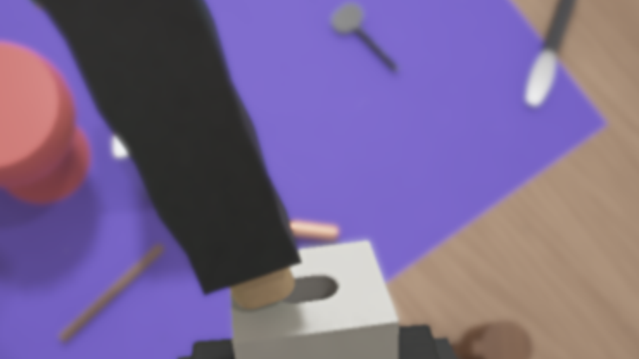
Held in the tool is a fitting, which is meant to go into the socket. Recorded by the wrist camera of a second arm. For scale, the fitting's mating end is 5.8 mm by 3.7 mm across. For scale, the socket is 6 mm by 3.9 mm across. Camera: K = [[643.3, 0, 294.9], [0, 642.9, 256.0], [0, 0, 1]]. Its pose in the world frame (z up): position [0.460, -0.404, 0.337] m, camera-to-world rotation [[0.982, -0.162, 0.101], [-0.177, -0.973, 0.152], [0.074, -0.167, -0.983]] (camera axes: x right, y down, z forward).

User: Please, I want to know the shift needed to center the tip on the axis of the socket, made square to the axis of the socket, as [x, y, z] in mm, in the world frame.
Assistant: [4.0, 0.9, -0.9]
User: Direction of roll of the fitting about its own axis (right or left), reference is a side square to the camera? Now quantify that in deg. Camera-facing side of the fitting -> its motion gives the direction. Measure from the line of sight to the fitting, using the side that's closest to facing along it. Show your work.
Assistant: Across its tip, its midline runs from (236, 300) to (295, 280)
Square to the camera, that would run from (237, 303) to (293, 277)
So it's rolled about 9° left
=> left, 9°
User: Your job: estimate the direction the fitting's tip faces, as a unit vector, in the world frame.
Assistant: [0.22, -0.60, -0.77]
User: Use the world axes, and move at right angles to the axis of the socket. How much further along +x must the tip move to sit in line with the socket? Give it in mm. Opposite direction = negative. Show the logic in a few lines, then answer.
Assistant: Move right ≈ 3.9 mm, along [0.99, -0.07, 0.07]
Move to the far side ≈ 1.6 mm, along [0.10, 0.71, -0.70]
x: 3.9 × 0.99 + 1.6 × 0.1 = 4.0 mm
=> 4.0
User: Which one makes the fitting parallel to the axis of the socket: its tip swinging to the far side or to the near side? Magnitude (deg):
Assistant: near side, 8°
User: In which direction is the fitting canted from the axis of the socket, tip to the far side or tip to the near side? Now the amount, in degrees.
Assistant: far side, 8°
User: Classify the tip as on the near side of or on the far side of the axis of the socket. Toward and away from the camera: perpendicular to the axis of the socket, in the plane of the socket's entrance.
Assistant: near side
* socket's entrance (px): (306, 287)
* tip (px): (265, 290)
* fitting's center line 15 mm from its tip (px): (206, 164)
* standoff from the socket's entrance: 1.5 mm
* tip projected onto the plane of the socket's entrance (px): (267, 302)
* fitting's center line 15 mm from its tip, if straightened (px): (246, 142)
